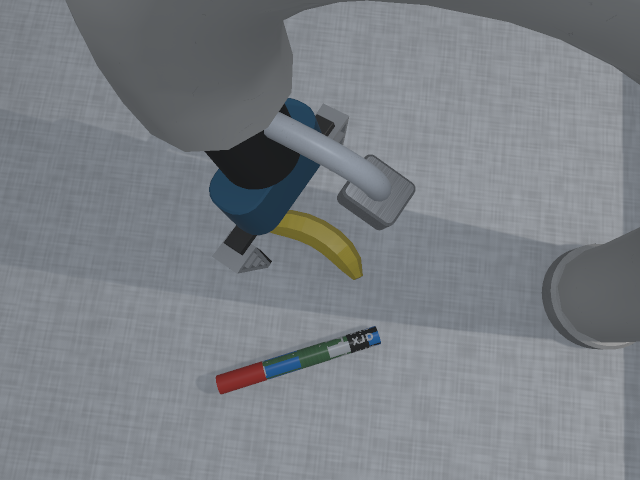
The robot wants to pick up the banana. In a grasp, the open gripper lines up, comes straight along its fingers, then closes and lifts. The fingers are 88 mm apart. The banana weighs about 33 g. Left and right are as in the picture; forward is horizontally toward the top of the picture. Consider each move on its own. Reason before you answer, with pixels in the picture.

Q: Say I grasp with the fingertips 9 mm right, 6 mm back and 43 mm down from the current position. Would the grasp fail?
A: Open fingertips: (285, 274) and (340, 193)
Their height above the table: 8 mm
Way in: clear.
The fingers overlap it by 16 mm from their tips.
Width at the pads: 26 mm
Once gripped, the pads press on it about 10° from head-on.
Weight: about 33 g
Center of mass: (315, 237)
The pads can hold that.
Answer: No

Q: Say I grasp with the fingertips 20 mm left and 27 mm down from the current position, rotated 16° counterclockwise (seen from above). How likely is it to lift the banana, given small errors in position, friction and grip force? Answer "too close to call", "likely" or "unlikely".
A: Open fingertips: (262, 270) and (296, 175)
Their height above the table: 24 mm
Way in: clear.
Between the pads: nothing. They close 3 mm short of it.
Answer: unlikely

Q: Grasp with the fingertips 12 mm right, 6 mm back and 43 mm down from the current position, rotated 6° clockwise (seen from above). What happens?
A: Open fingertips: (283, 270) and (347, 196)
Their height above the table: 8 mm
Way in: clear.
The fingers overlap it by 16 mm from their tips.
Width at the pads: 27 mm
Once gripped, the pads press on it about 10° from head-on.
Weight: about 33 g
Center of mass: (315, 237)
The pads can hold that.
Answer: It's held firmly, and lifts cleanly.

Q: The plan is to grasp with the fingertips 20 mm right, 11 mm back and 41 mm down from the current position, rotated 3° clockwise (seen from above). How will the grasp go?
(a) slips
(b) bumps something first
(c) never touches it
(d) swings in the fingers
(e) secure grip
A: Open fingertips: (295, 278) and (355, 200)
Their height above the table: 10 mm
Way in: clear.
The fingers overlap it by 14 mm from their tips.
Width at the pads: 26 mm
Once gripped, the pads press on it head-on.
Weight: about 33 g
Center of mass: (315, 237)
The pads can hold that.
Answer: e

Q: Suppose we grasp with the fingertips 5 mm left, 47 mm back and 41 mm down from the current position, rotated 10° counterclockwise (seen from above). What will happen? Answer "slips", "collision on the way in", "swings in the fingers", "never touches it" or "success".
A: Open fingertips: (275, 326) and (317, 233)
Their height above the table: 9 mm
Way in: a finger hits the banana at (313, 222).
Answer: collision on the way in

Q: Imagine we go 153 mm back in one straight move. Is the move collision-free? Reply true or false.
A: Path of the gripper's tip: (301, 214) to (299, 414)
Height above the table: 51 mm to 51 mm
Nothing is in the way.
Answer: true
